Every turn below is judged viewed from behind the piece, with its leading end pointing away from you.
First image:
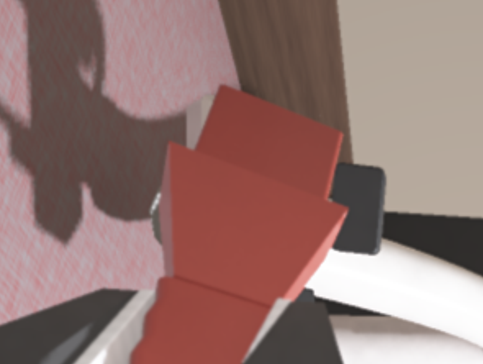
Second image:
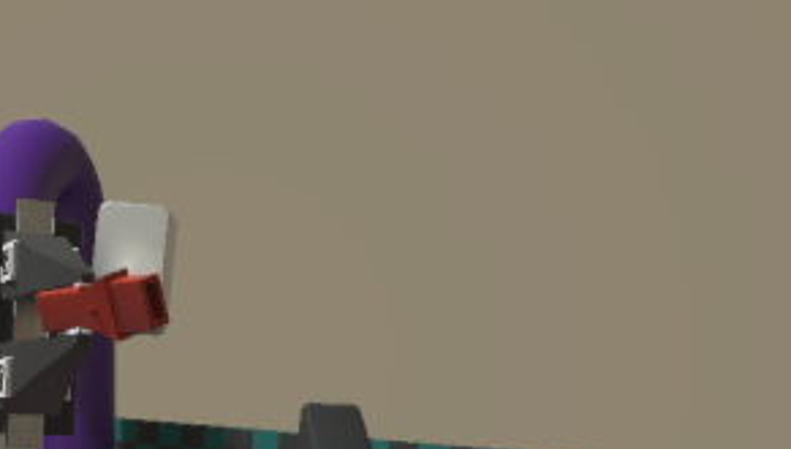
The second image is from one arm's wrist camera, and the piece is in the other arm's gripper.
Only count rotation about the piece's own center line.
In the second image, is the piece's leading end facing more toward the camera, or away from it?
toward
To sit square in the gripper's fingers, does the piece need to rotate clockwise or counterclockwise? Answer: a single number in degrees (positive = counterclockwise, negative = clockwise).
23
